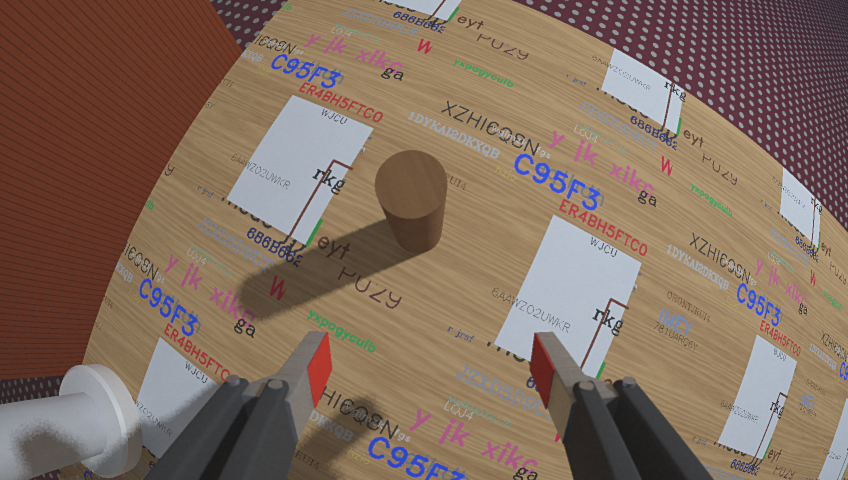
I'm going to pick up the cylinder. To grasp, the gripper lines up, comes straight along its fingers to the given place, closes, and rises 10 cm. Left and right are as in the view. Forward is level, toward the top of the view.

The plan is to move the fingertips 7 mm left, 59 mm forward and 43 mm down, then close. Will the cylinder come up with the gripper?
Yes.

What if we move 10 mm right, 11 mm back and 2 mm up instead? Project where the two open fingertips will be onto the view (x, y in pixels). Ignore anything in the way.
[353, 380] and [555, 378]

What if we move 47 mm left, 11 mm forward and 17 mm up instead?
[210, 316] and [412, 327]
